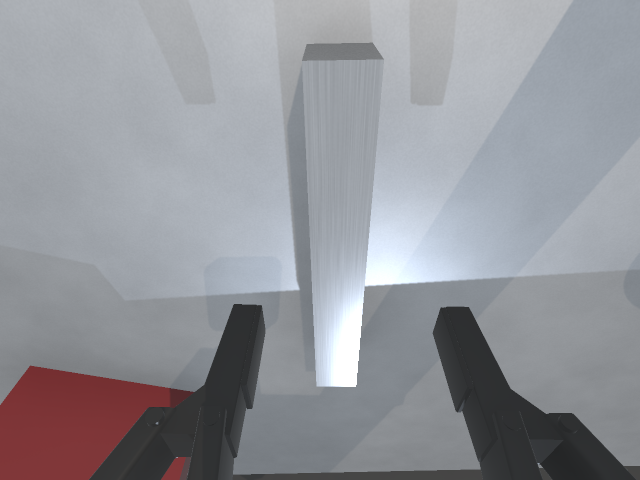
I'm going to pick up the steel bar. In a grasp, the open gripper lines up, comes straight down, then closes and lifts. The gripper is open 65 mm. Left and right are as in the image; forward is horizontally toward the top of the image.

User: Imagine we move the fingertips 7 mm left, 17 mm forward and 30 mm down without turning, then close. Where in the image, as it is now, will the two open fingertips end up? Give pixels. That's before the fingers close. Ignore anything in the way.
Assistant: (253, 235) and (408, 236)

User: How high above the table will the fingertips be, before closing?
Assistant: 8 mm

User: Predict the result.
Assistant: It's held firmly, and lifts cleanly.
